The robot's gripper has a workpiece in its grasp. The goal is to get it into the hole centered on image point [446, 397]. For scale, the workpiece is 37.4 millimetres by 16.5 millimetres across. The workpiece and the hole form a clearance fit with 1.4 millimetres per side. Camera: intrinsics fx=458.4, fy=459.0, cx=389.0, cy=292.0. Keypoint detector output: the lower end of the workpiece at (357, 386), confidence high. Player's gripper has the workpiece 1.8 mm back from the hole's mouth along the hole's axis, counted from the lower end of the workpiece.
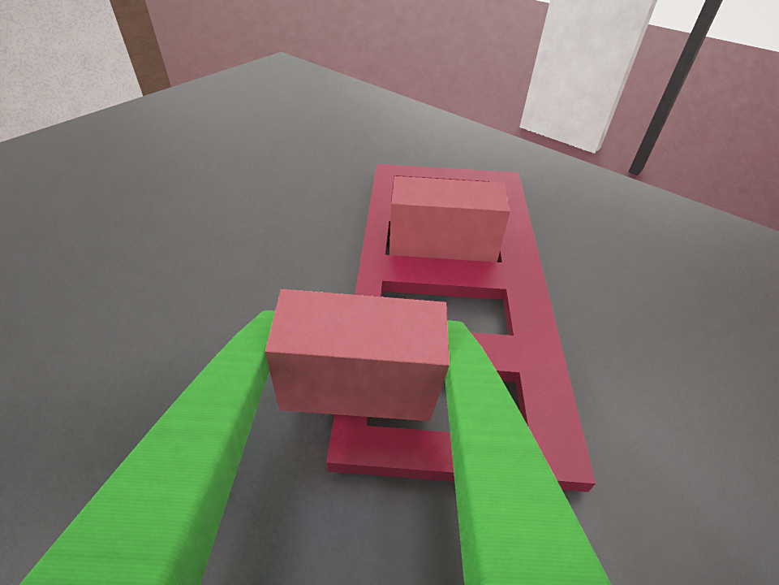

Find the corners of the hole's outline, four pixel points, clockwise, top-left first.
(373, 361), (519, 372), (530, 438), (365, 425)
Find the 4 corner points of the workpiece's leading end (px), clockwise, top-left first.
(290, 353), (429, 363), (430, 421), (279, 410)
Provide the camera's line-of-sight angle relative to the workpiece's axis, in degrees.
28°
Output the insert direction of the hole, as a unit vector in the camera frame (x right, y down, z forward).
[-0.03, 0.70, 0.71]
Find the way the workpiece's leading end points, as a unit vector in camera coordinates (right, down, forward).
[-0.08, 0.64, 0.77]
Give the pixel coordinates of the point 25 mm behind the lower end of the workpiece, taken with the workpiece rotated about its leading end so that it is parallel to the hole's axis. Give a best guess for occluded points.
(355, 322)
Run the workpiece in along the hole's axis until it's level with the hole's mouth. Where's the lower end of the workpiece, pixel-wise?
(358, 389)
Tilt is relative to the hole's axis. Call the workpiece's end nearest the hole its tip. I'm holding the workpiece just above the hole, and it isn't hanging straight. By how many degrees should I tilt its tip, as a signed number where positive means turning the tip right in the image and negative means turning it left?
3°
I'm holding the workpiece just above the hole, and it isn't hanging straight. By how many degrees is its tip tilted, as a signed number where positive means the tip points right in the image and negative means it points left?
-3°
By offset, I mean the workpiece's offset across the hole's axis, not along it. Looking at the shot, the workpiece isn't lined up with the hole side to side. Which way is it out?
Left
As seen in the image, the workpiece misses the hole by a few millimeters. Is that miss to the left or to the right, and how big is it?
To the left, 23.2 mm
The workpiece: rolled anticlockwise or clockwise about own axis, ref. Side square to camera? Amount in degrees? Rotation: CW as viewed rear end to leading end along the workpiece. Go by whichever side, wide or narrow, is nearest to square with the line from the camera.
Clockwise, 2°
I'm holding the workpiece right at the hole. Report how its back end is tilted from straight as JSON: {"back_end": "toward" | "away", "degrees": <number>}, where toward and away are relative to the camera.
{"back_end": "toward", "degrees": 4}
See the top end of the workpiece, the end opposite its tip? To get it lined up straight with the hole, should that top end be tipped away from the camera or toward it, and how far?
Away from the camera, 4 degrees.
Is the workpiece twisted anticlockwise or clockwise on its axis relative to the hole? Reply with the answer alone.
Anticlockwise
